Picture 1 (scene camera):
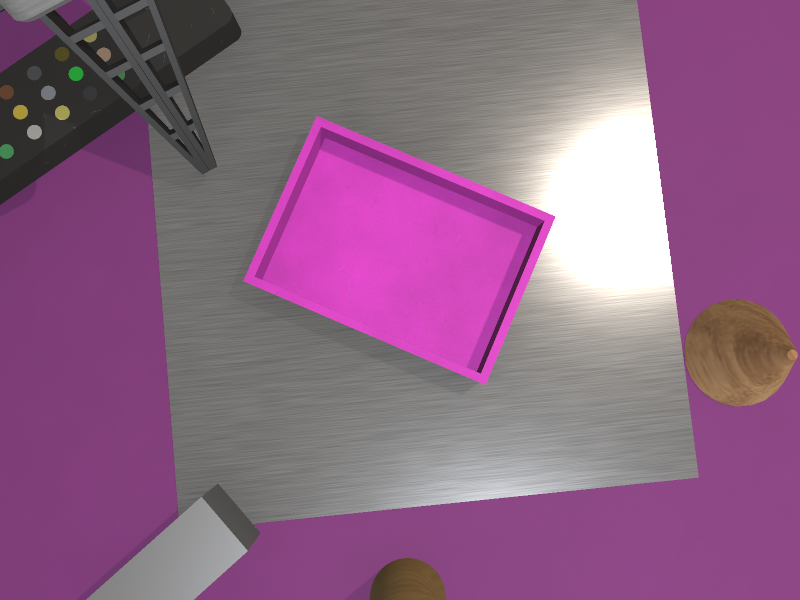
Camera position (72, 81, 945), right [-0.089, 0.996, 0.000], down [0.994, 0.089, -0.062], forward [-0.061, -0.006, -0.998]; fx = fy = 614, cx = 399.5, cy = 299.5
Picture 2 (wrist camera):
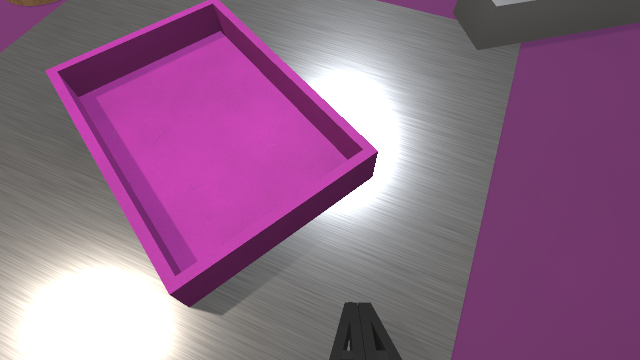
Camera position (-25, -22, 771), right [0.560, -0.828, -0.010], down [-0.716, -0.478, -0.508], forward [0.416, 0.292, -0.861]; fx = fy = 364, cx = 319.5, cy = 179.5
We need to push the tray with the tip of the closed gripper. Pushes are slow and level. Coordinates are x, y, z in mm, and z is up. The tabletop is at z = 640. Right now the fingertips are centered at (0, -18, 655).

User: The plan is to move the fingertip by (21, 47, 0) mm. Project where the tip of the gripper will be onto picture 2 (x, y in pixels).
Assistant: (277, 187)

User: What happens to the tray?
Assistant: It slides along with almost no turn.
